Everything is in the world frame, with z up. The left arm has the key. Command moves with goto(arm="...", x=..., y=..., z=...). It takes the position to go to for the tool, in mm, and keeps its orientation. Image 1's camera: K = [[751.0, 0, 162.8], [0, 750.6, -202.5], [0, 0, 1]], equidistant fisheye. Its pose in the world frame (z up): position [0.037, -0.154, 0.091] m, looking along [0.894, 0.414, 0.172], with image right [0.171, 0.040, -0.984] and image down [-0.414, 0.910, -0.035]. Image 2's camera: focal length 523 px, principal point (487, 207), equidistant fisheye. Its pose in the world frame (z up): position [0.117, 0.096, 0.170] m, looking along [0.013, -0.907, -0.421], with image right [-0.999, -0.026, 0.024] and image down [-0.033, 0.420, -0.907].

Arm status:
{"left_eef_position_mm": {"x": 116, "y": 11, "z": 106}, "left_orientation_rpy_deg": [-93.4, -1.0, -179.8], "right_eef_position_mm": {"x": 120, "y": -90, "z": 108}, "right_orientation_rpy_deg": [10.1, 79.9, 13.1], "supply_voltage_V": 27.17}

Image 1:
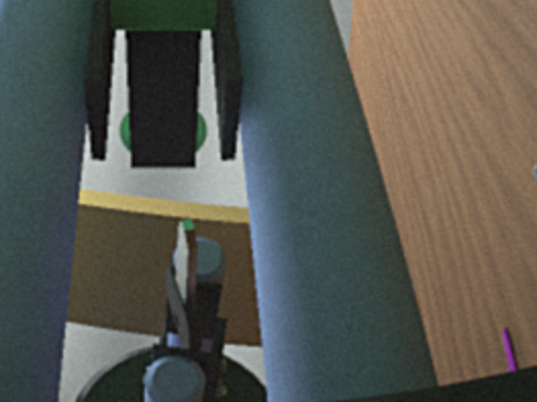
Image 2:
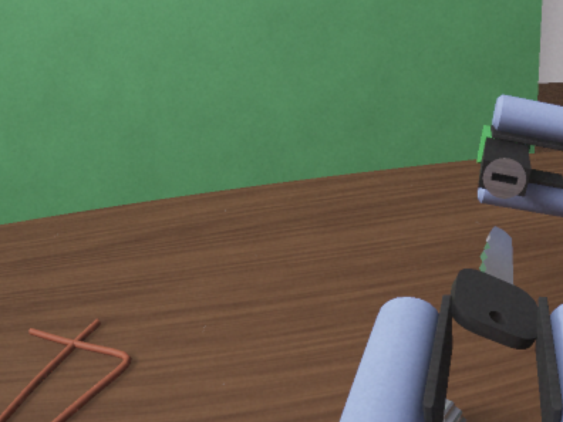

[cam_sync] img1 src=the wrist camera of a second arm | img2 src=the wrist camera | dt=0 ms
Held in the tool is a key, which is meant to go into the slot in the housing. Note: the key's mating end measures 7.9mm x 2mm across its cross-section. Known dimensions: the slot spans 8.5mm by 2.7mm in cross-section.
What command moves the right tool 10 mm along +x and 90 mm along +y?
goto(arm="right", x=130, y=0, z=108)
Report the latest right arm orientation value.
[10.1, 79.9, 13.1]
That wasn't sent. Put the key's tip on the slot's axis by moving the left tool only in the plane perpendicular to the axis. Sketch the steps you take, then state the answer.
Now at {"x": 116, "y": 11, "z": 106}
Move by {"x": -2, "y": 0, "z": 4}
x: 116 - 2 = 114
y: 11 + 0 = 11
z: 106 + 4 = 110
Answer: goto(arm="left", x=114, y=11, z=110)
